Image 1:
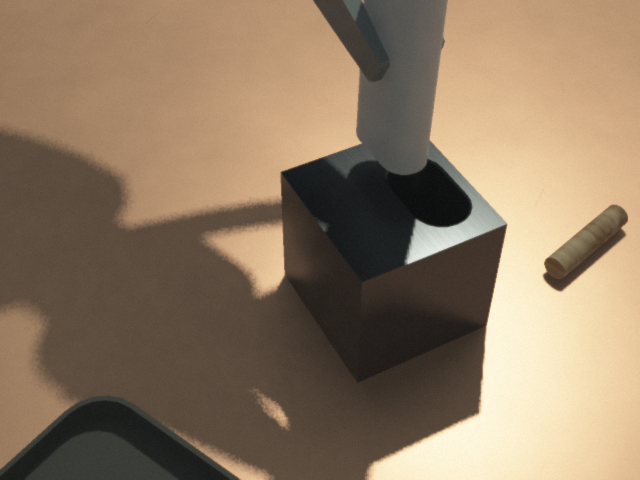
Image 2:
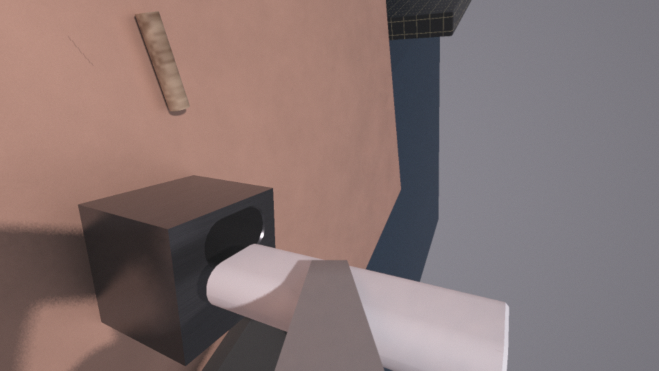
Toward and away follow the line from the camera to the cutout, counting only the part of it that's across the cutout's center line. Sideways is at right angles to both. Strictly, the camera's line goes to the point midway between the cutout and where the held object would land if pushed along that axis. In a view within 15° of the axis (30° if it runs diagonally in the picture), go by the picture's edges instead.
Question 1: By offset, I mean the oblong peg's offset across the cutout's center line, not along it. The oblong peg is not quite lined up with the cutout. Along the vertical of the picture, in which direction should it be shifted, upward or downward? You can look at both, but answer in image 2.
Upward
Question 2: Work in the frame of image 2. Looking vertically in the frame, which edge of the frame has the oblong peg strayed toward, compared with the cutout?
The bottom edge
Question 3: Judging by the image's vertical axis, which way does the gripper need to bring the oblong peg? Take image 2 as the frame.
Up
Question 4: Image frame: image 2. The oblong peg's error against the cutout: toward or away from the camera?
Toward
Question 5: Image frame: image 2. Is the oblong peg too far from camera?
No
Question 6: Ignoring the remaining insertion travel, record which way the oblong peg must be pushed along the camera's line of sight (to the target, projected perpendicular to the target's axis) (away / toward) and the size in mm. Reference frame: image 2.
Away, 10.2 mm
